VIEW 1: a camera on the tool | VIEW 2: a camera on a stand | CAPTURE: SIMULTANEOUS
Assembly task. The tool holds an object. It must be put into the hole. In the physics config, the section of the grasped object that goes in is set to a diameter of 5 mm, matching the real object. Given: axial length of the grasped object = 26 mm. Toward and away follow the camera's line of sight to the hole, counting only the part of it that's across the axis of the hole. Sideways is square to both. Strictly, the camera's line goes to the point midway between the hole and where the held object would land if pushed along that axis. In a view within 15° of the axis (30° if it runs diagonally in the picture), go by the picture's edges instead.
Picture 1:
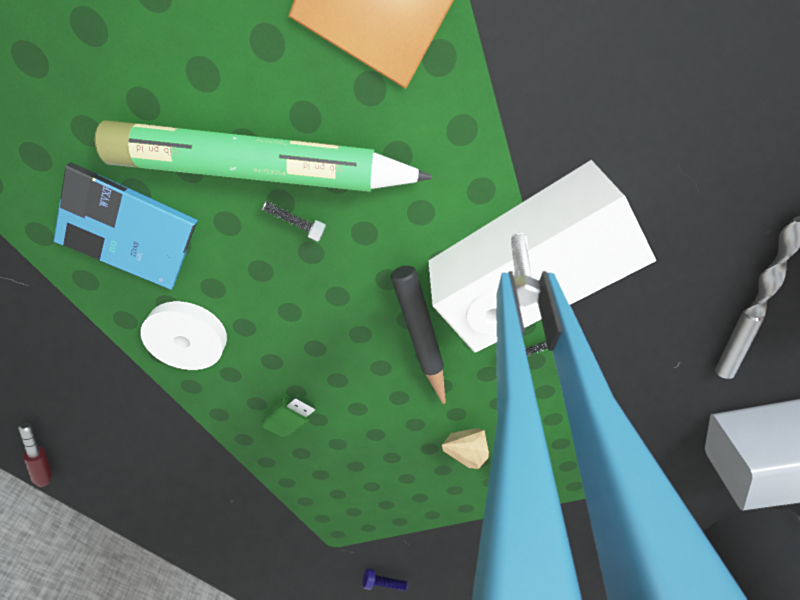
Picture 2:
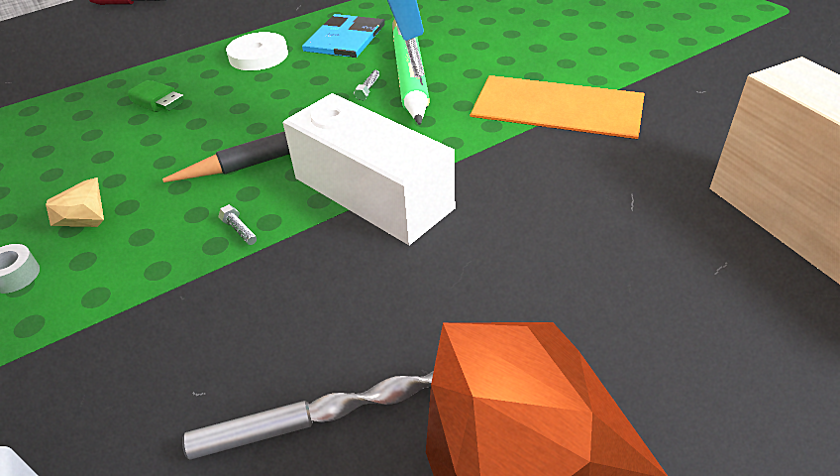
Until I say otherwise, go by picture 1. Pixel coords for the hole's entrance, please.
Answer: (493, 315)
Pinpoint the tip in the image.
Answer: (518, 238)
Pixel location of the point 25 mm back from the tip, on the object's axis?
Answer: (524, 294)
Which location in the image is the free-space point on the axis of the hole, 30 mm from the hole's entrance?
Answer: (507, 370)
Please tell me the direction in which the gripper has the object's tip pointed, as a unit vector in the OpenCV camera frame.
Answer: [0.10, -0.73, 0.68]
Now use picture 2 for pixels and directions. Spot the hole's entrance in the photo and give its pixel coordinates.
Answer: (332, 112)
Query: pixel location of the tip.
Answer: (419, 75)
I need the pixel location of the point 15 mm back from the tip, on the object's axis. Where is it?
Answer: (411, 44)
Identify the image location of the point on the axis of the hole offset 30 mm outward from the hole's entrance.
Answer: (322, 53)
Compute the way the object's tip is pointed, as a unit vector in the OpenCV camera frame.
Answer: [0.24, 0.76, 0.61]
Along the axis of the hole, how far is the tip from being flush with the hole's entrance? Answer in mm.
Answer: 13 mm
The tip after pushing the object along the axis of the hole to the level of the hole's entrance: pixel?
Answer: (420, 99)
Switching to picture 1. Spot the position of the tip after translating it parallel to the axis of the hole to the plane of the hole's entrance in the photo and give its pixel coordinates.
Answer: (510, 219)
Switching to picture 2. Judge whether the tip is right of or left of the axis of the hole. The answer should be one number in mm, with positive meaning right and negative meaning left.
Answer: 42
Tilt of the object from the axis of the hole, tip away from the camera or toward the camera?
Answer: toward
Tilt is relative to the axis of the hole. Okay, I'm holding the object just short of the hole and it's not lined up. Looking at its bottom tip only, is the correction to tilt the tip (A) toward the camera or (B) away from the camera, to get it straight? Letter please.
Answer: B
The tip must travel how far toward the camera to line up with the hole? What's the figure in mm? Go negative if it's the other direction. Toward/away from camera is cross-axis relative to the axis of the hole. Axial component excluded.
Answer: 3
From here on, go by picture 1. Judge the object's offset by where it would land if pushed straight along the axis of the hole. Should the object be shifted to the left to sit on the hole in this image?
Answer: Yes
